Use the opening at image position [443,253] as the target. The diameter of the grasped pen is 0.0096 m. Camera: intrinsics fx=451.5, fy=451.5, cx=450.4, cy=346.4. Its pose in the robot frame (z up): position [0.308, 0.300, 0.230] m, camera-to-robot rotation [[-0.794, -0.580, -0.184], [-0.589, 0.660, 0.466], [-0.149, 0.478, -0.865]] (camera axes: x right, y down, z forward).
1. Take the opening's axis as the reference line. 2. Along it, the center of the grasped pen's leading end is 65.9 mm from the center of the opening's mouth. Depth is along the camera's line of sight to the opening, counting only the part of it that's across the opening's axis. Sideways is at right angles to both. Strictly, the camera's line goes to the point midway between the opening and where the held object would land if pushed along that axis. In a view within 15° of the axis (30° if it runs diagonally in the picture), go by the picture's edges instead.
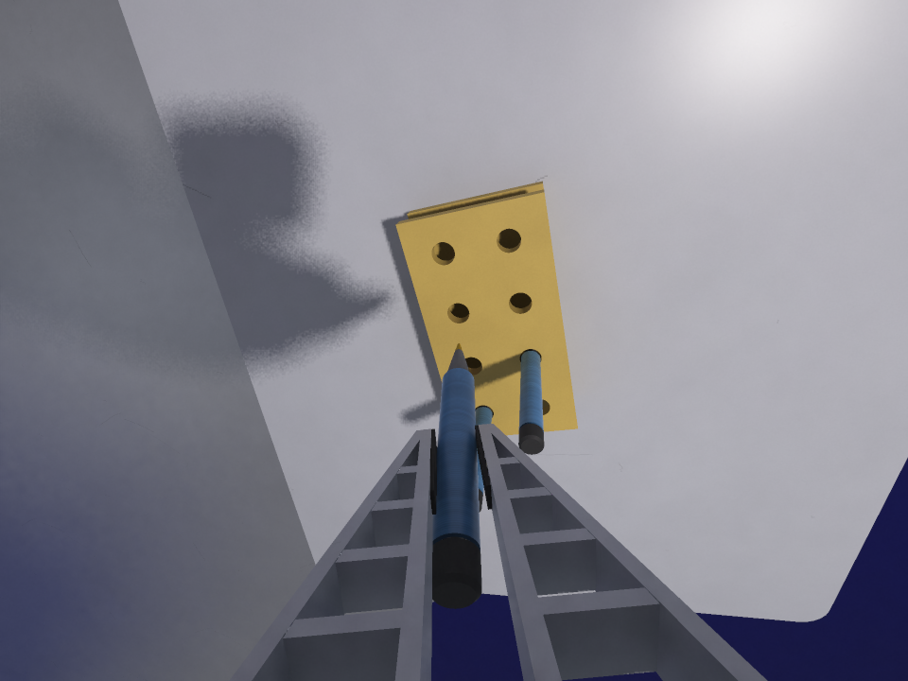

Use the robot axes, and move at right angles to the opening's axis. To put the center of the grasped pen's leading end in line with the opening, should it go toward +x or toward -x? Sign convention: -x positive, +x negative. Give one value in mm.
-19.6

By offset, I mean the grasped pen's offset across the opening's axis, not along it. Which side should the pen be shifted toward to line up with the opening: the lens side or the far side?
the lens side

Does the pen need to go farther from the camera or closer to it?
Closer to the camera, by 4.5 mm.

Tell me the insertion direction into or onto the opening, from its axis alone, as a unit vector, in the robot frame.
[0.00, 0.00, -1.00]

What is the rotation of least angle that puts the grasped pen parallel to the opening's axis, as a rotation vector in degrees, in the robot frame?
[-4, 6, 0]

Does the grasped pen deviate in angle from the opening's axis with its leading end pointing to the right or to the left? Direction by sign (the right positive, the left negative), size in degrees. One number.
-7

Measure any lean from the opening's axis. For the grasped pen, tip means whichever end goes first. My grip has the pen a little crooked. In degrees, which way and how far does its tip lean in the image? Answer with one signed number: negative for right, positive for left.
7°

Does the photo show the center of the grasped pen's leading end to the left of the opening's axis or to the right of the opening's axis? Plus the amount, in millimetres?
Right, 19.1 mm

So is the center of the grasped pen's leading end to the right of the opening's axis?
Yes

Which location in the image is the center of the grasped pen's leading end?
x=458, y=344

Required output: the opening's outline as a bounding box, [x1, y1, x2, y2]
[431, 242, 454, 265]

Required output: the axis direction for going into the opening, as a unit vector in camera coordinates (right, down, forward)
[0.15, -0.48, 0.87]

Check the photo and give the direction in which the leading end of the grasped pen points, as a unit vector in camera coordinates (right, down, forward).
[0.02, -0.49, 0.87]

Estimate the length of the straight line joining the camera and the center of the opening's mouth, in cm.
21.3 cm

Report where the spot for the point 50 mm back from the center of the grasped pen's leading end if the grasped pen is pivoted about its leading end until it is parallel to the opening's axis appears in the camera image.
x=431, y=440

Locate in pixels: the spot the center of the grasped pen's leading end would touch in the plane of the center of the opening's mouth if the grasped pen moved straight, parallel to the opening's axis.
x=477, y=278
